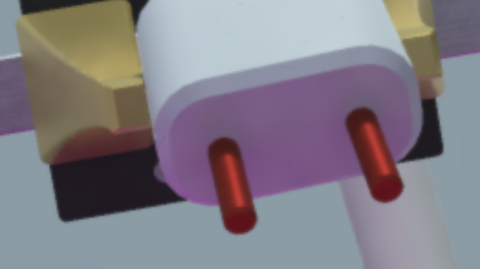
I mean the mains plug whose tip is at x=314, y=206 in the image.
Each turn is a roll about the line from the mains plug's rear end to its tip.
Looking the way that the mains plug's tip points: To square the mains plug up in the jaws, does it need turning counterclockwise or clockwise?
counterclockwise

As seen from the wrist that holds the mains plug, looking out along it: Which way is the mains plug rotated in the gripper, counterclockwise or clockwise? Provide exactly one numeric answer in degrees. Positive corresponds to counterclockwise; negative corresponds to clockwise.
-3

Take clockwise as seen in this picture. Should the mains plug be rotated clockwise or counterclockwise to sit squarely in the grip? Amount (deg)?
clockwise, 3°
